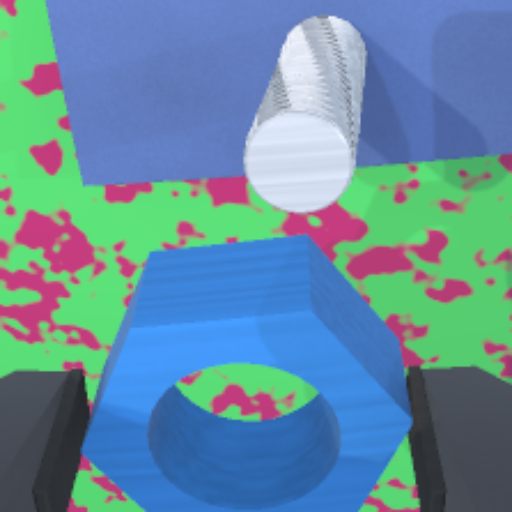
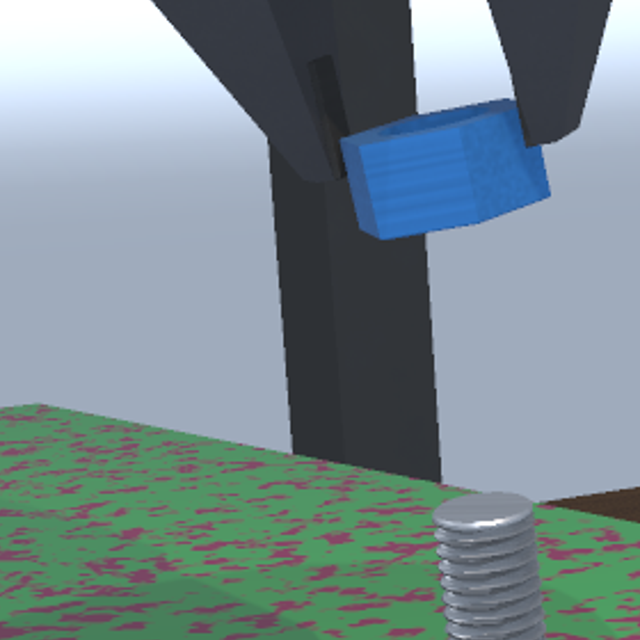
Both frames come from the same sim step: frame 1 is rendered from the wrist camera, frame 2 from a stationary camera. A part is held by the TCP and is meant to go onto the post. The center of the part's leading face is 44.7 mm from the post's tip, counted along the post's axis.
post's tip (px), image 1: [297, 165]
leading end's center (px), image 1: [248, 354]
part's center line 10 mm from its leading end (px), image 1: [245, 416]
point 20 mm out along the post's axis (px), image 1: [281, 232]
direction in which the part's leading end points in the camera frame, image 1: [-0.01, -0.26, 0.96]
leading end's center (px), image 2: [454, 214]
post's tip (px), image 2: [482, 507]
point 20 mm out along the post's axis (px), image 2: [468, 379]
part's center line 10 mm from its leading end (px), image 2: [439, 146]
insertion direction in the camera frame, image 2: [0.11, 0.93, 0.34]
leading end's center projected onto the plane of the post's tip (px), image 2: [486, 505]
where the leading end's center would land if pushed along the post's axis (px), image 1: [295, 170]
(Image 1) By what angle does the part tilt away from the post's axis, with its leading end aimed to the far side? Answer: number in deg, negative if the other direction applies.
+2
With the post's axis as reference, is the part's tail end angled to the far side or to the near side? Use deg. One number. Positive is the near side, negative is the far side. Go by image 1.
+2
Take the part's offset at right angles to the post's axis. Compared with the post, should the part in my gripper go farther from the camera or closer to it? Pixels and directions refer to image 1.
It should go closer to the camera.
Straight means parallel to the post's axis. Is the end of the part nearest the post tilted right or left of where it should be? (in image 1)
left
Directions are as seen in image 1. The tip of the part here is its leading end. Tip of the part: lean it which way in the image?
Right
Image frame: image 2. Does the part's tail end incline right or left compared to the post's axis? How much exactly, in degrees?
6° left
